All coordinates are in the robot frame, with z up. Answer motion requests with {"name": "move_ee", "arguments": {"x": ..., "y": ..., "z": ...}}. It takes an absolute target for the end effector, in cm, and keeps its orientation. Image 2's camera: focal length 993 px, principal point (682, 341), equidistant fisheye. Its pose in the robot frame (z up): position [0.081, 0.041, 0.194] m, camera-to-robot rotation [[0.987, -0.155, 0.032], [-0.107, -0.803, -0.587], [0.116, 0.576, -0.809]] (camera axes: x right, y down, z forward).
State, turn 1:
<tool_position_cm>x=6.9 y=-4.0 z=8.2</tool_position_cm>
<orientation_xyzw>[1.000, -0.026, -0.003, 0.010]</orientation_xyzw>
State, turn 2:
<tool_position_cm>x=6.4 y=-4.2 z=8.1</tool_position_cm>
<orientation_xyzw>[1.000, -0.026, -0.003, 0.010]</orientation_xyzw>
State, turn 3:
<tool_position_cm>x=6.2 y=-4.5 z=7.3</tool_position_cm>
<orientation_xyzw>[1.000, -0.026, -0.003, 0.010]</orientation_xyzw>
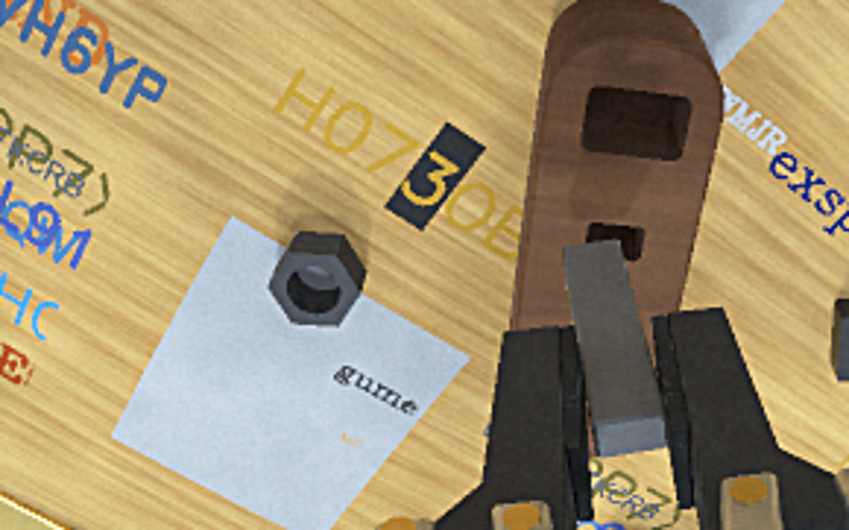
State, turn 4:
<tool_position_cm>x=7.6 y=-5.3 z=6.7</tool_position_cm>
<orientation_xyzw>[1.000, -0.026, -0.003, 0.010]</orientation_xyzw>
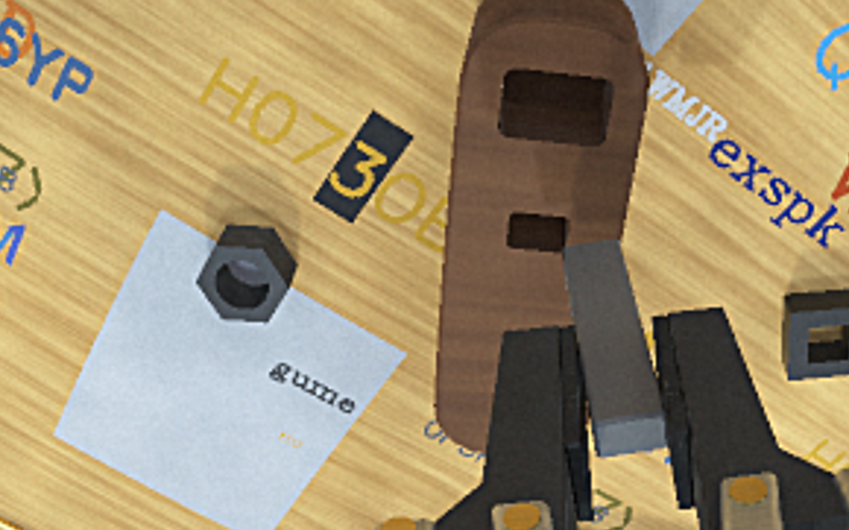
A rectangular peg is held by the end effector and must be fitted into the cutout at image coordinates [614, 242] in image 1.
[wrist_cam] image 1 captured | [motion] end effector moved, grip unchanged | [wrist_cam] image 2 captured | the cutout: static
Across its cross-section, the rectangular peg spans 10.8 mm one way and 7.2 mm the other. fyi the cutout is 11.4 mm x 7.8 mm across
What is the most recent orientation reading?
[1.000, -0.026, -0.003, 0.010]

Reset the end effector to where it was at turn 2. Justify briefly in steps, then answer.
Now at x=7.6 y=-5.3 z=6.7
Move by x=-1.2 y=1.1 z=1.4
x: 7.6 - 1.2 = 6.4
y: -5.3 + 1.1 = -4.2
z: 6.7 + 1.4 = 8.1
Answer: {"name": "move_ee", "arguments": {"x": 6.4, "y": -4.2, "z": 8.1}}

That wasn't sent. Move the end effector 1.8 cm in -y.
{"name": "move_ee", "arguments": {"x": 7.6, "y": -7.1, "z": 6.7}}
